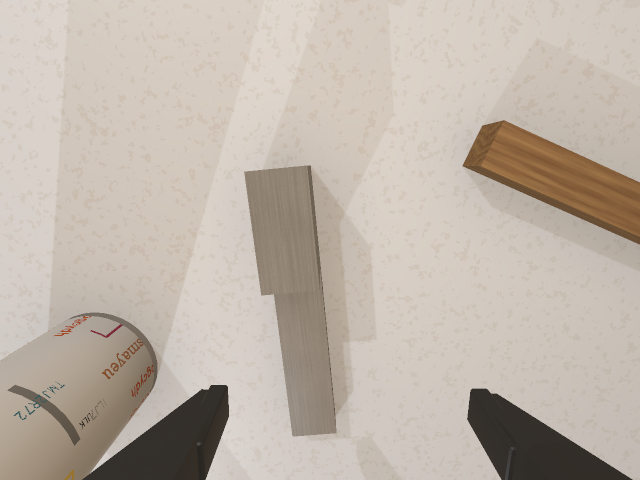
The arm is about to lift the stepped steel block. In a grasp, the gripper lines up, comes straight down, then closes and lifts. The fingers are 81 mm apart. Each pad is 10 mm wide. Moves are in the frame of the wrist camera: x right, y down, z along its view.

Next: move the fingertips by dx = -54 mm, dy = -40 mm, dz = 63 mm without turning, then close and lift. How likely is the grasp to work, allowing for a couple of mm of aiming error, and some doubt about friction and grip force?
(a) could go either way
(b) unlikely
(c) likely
b
